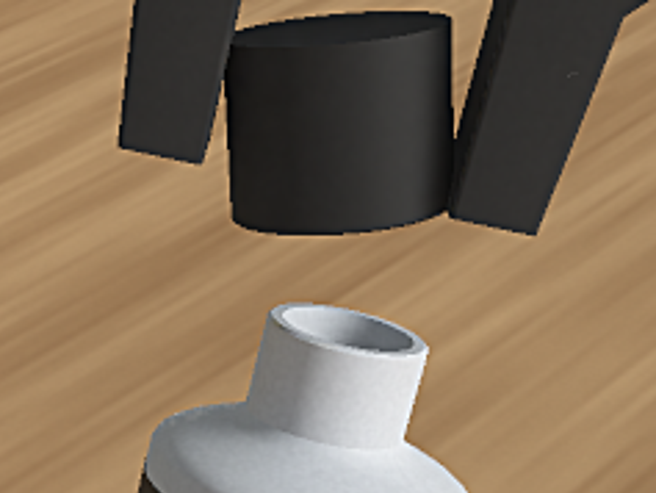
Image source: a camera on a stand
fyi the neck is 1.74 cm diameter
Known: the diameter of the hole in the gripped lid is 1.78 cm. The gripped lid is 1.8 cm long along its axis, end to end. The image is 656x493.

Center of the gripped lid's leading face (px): (341, 210)
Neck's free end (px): (348, 328)
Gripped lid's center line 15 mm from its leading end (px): (336, 62)
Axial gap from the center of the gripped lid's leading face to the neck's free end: 11.9 mm
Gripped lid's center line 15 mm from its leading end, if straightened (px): (379, 65)
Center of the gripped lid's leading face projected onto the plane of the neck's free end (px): (313, 320)
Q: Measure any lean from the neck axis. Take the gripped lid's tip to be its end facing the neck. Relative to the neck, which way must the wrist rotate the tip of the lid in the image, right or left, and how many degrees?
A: Left, 16 degrees
